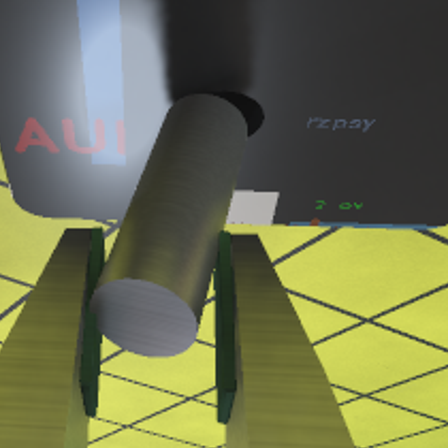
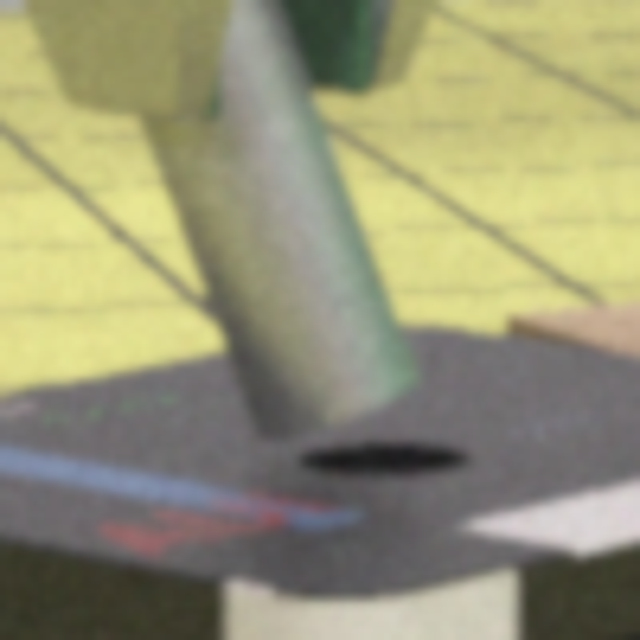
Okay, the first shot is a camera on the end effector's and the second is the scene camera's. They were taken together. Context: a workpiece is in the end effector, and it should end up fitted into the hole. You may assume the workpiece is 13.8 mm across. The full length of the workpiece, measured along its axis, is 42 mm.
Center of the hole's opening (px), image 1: [221, 118]
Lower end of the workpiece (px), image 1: [205, 129]
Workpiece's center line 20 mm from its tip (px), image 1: [179, 207]
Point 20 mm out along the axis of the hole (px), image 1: [225, 219]
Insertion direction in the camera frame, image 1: [0.08, -0.80, 0.60]
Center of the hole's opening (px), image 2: [385, 459]
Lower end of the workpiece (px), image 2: [340, 409]
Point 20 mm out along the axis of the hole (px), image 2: [385, 213]
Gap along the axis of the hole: 4.3 mm
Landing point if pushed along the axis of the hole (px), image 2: [340, 461]
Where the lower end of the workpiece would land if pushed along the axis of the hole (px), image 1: [205, 109]
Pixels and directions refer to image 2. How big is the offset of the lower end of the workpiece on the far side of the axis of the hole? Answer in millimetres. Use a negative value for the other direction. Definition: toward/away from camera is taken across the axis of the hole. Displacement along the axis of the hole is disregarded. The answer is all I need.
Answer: -0.6
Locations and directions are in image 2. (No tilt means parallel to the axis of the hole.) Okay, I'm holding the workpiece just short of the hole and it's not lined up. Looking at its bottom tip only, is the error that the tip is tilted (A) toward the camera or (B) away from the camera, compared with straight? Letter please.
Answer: A
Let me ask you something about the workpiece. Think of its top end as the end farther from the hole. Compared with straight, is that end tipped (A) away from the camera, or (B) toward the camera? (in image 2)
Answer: A
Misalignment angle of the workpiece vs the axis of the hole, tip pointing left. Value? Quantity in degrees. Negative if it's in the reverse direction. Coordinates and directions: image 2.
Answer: -20
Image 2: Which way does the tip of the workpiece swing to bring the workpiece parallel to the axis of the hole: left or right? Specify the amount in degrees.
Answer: 20 degrees left
